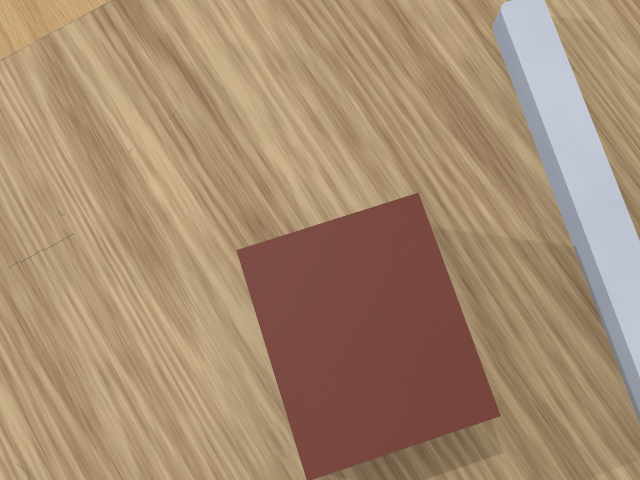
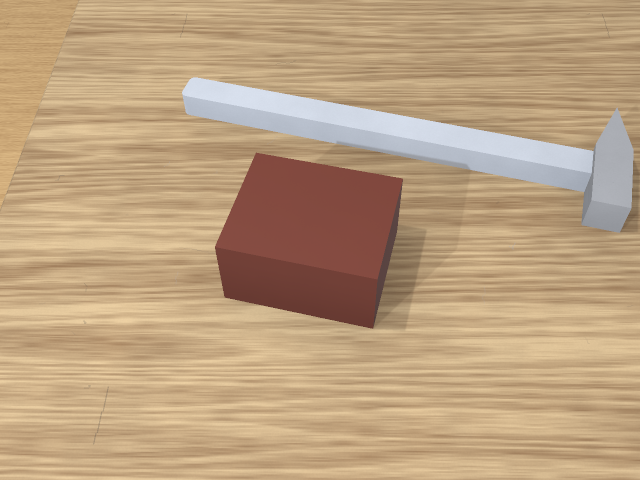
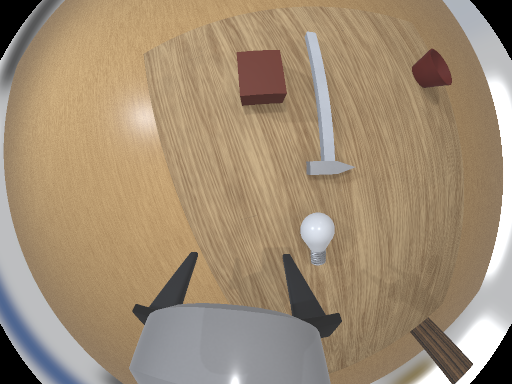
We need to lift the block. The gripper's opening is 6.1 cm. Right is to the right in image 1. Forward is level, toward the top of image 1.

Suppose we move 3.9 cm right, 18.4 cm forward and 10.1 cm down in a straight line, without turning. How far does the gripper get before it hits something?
All the way
